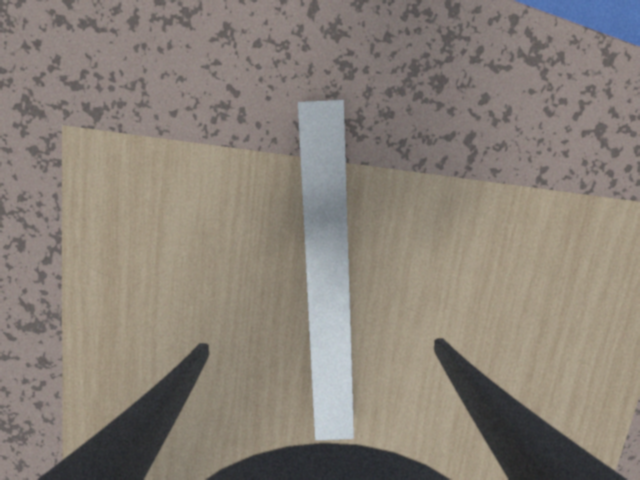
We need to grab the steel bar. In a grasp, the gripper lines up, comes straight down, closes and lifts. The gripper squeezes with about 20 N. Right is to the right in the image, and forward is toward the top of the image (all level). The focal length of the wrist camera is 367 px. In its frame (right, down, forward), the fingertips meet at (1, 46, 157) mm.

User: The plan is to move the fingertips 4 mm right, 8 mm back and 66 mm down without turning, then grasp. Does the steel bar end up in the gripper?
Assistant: Yes

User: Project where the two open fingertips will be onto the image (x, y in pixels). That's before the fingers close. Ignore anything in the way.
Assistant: (248, 309) and (406, 306)
